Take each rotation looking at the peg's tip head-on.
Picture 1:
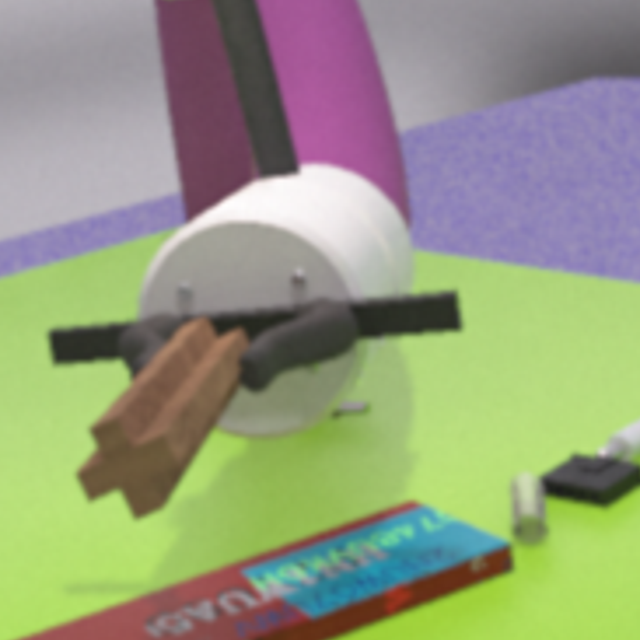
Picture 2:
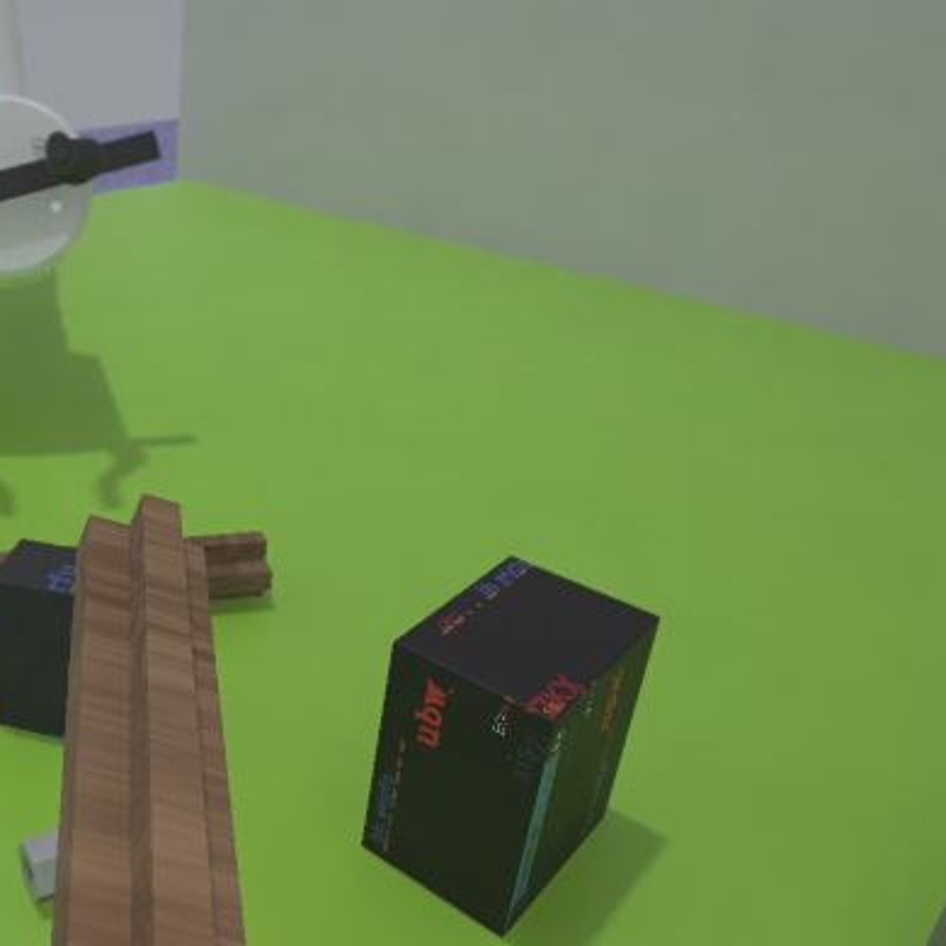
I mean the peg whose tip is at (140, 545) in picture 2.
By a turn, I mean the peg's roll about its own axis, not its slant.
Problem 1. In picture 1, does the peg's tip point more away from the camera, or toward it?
Toward

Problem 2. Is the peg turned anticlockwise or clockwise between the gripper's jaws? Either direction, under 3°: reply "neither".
Anticlockwise
